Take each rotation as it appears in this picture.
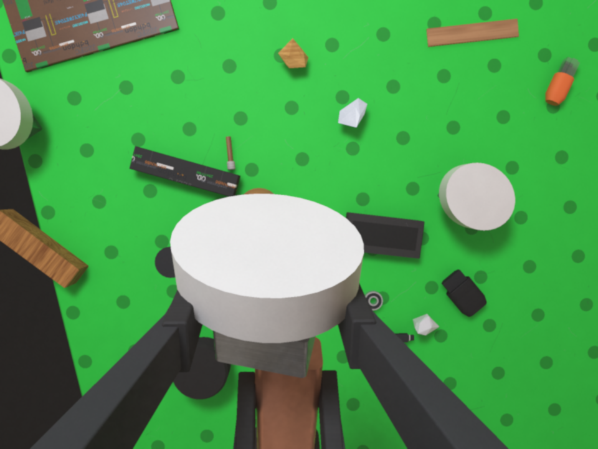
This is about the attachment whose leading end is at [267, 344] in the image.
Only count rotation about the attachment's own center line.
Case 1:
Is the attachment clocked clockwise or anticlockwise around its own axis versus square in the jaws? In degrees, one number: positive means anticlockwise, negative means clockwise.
-14
